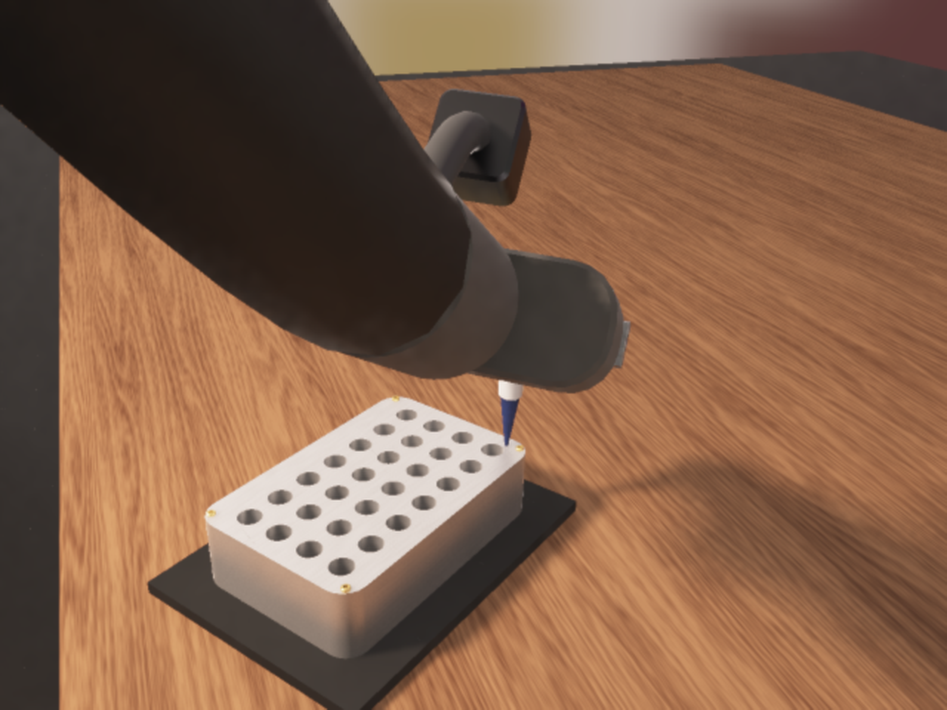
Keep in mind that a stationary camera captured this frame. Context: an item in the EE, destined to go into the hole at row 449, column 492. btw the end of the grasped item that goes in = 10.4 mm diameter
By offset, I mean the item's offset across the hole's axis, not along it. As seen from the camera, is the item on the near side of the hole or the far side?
far
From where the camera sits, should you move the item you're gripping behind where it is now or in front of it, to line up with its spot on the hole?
In front
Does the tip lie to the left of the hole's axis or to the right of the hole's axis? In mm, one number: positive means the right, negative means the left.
7
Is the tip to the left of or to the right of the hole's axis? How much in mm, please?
7 mm right
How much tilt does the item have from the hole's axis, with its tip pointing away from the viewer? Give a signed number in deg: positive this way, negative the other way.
0
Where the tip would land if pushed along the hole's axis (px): [506, 445]
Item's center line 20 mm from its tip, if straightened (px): [507, 413]
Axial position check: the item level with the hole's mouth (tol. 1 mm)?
Yes
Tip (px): [506, 445]
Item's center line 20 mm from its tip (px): [508, 413]
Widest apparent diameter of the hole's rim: 23 px
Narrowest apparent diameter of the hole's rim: 13 px
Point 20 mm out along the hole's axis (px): [493, 417]
